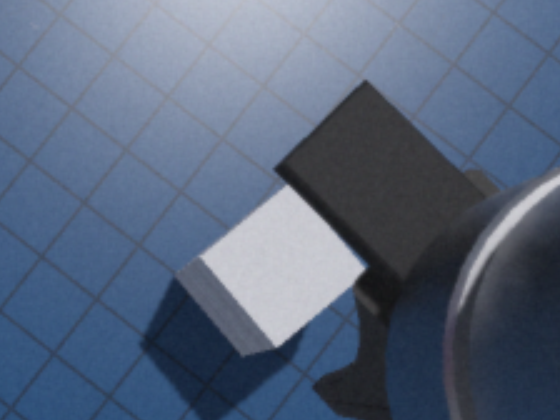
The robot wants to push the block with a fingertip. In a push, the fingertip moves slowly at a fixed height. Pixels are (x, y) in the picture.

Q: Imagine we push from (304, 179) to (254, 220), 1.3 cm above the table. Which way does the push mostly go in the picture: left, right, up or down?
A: left

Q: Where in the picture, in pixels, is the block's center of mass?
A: (265, 273)

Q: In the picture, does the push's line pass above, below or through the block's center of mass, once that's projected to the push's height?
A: Above it

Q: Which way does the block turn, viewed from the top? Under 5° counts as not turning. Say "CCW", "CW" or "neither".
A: CCW
